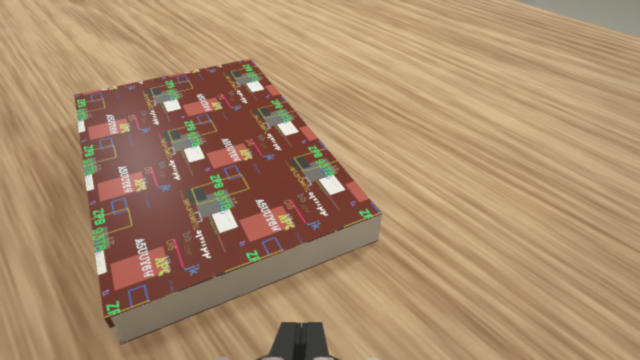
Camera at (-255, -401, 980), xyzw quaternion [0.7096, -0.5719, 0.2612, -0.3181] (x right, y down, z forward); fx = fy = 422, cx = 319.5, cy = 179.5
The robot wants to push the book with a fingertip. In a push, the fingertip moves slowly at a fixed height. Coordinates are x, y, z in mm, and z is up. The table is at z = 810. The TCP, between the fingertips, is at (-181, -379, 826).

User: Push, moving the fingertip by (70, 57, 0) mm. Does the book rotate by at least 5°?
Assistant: No.
